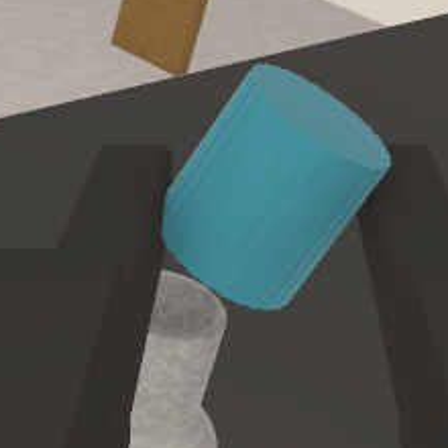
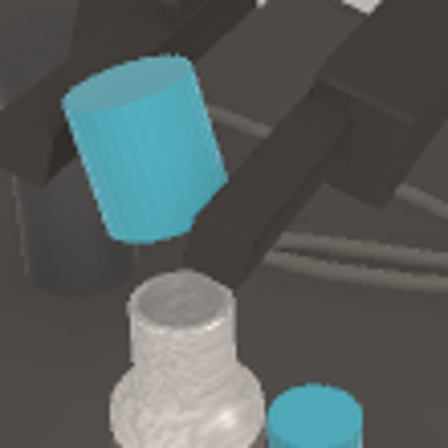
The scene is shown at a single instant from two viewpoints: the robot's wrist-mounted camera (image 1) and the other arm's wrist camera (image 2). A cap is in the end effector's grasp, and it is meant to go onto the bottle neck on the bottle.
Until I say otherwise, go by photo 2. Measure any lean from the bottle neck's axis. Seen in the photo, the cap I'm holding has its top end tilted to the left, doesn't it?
Yes

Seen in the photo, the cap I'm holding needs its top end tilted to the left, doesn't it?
No
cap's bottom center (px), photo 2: [169, 210]
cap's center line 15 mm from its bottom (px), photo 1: [280, 172]
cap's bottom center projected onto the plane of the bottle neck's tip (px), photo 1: [197, 334]
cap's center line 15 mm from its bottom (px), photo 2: [144, 136]
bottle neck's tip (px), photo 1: [168, 302]

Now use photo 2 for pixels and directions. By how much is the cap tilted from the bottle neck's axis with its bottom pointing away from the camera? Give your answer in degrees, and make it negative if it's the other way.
-9.6
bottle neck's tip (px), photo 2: [181, 300]

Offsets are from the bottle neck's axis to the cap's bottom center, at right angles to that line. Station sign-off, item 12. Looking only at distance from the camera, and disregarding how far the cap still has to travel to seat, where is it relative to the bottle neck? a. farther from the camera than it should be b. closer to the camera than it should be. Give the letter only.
a

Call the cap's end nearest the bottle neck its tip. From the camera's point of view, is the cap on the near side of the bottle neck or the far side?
The far side.
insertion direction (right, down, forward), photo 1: [-0.28, 0.93, 0.25]
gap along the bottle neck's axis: 14.3 mm
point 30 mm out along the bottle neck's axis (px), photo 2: [172, 159]
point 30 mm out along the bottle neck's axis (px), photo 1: [221, 128]
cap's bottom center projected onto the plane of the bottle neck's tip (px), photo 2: [173, 274]
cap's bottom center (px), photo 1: [223, 251]
